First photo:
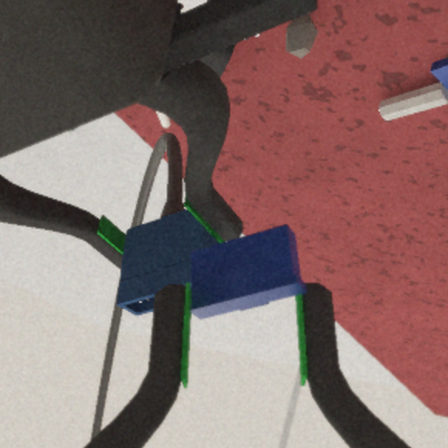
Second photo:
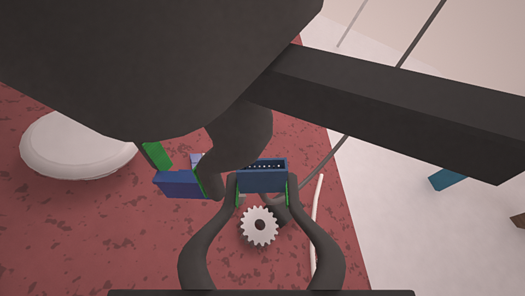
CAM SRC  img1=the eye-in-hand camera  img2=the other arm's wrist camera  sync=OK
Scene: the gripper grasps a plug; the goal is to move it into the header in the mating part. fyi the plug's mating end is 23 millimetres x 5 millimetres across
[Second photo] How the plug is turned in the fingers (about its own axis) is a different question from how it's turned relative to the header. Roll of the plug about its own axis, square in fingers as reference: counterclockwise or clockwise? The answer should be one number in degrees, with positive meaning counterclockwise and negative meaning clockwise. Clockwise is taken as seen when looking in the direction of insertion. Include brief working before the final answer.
Across its leading end, its midline runs from (169, 193) to (218, 195)
Square in the fingers, that would run from (174, 184) to (213, 204)
So it's rolled about 24° counterclockwise
Final answer: +24

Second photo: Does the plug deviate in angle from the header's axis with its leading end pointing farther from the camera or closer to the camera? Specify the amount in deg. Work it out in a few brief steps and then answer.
Leading end at (193, 194)
10 mm back along its center line: (186, 182)
If it were straight, that would be at (187, 183)
The difference has a component of 1.2 px farther from the camera
At about 2.01 px/mm, that's 1.2 / 2.01 = 0.6 mm
Its rear end leans asin(0.6 / 10) = 3° that way, so its leading end points closer to the camera
Final answer: closer, 3°

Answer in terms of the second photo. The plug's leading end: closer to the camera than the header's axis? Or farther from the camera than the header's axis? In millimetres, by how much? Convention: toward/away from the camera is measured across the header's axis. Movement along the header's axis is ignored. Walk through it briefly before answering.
The second photo: leading end at (193, 194), header at (261, 164)
The first photo: leading end at (242, 242), header at (166, 299)
Let g be the gap along the axis, d the offset away from the second photo's camera, and s the offset to the right in the second photo
s ≈ -35.0 mm
In the second photo it looks -13.4 mm out along the axis: 0.56 g + 0.79 d + 0.24 s = -13.4
In the first photo it looks -13.3 mm out along the axis: 0.9 g + 0.26 d + 0.35 s = -13.3
Solving: g = 0.8 mm, d = -6.9 mm
Final answer: closer, 6.9 mm

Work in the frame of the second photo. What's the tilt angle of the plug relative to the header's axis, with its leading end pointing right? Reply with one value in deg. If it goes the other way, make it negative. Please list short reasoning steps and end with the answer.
Leading end at (193, 194)
10 mm back along its center line: (186, 182)
If it were straight, that would be at (187, 183)
The difference has a component of 0.7 px left
At about 2.49 px/mm, that's 0.7 / 2.49 = 0.3 mm
Its rear end leans asin(0.3 / 10) = 2° that way, so its leading end points right
Final answer: +2
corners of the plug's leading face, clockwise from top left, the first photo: (191, 250), (287, 222), (295, 233), (201, 260)
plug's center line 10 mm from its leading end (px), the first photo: (245, 283)
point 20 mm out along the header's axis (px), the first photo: (160, 374)
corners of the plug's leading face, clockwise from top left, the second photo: (171, 188), (219, 190), (216, 200), (167, 198)
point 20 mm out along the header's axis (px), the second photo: (261, 139)
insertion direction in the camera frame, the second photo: [0.00, 0.63, 0.78]
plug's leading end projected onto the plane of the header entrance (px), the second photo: (193, 194)
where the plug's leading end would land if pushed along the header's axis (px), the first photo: (242, 239)
